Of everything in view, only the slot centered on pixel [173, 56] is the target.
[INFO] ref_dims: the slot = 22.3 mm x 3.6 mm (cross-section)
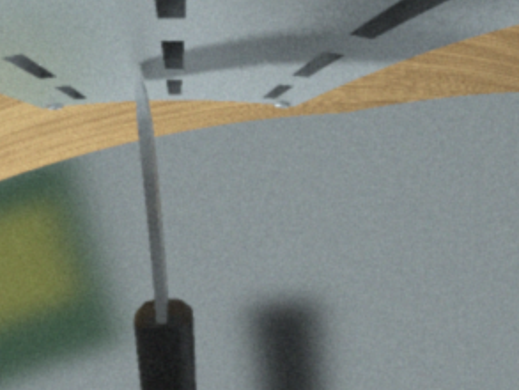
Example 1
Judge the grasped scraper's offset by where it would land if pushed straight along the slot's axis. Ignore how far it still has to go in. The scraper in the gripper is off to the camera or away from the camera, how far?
Away from the camera, 15 mm.
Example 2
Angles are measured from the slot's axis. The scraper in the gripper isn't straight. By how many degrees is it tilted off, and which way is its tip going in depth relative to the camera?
2°, tip toward the camera
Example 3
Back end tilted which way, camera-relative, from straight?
Away from the camera.
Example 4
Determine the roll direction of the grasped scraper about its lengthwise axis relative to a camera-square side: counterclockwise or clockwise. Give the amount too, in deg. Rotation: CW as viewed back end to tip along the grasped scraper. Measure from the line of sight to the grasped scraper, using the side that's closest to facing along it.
Counterclockwise, 3°
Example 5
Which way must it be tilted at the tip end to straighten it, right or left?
right
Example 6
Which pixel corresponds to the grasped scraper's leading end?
(141, 84)
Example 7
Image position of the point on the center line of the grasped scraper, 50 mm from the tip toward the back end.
(162, 302)
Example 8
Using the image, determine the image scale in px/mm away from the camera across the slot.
1.3
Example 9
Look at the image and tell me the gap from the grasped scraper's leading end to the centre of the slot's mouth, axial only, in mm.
2 mm
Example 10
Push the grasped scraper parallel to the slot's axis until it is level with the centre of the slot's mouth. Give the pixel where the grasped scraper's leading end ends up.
(141, 73)
